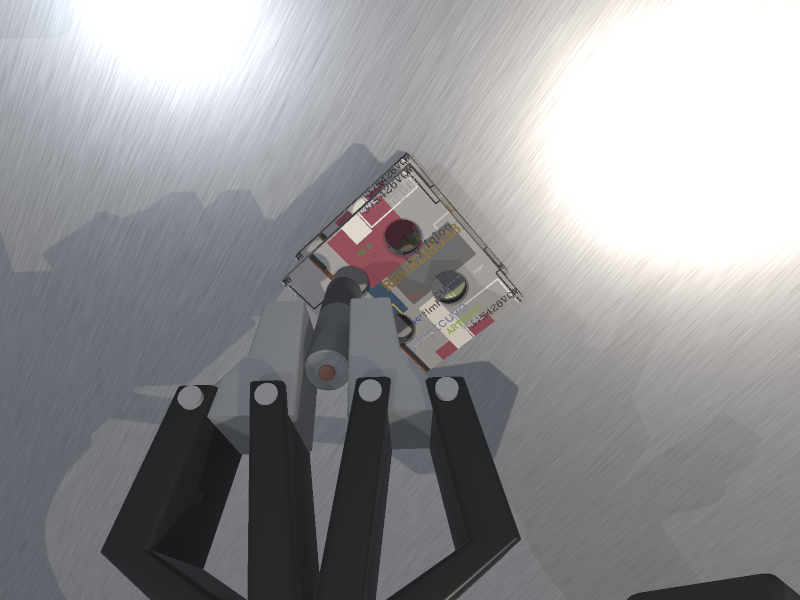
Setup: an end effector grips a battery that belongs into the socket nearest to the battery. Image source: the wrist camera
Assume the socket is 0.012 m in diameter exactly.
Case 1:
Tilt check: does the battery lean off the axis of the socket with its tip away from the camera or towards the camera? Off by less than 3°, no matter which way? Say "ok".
ok
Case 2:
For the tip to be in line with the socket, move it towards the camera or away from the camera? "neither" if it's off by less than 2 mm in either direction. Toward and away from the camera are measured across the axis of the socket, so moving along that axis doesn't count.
Away
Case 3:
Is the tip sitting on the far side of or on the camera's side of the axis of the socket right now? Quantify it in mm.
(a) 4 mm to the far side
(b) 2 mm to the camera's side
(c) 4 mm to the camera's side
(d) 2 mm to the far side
c
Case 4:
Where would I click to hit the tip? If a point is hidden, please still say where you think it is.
[343, 292]
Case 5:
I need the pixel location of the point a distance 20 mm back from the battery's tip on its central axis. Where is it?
[337, 322]
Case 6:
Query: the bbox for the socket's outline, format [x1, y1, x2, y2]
[332, 266, 368, 300]
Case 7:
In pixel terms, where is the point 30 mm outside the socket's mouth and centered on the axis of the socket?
[341, 324]
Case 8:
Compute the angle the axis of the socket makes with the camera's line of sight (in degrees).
22.7
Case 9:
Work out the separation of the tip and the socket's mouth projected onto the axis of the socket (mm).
17
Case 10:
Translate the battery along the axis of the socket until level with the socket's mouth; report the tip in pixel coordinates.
[348, 272]
